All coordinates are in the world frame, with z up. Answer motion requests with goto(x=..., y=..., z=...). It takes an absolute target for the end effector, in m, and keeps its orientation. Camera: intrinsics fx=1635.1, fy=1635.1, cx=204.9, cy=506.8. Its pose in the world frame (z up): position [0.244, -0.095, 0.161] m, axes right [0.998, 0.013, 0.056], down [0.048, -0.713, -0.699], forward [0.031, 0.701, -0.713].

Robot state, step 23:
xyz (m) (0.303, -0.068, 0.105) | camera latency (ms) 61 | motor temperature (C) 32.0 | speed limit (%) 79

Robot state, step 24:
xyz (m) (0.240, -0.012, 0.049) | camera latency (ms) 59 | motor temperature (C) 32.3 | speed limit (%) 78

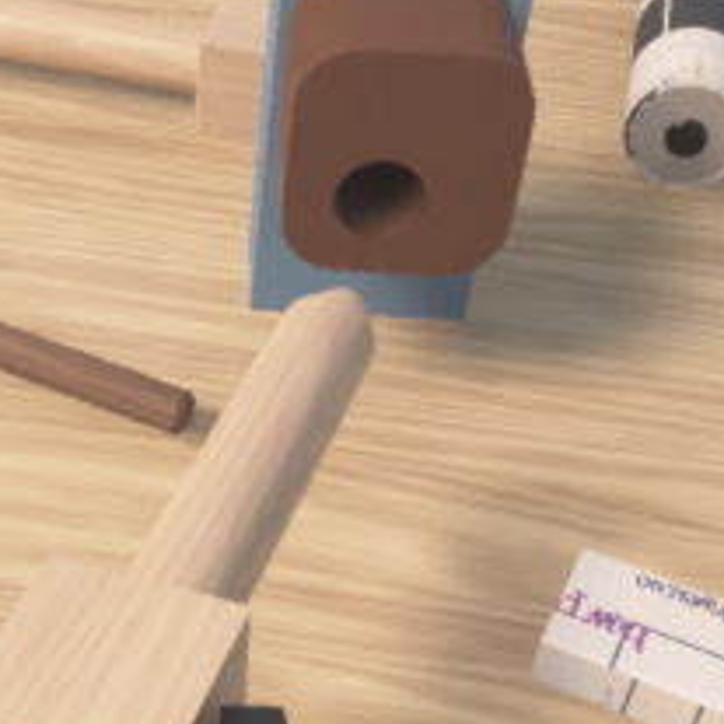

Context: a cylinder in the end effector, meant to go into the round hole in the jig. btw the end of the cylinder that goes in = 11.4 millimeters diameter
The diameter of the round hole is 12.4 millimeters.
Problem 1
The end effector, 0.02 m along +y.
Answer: goto(x=0.240, y=0.008, z=0.049)
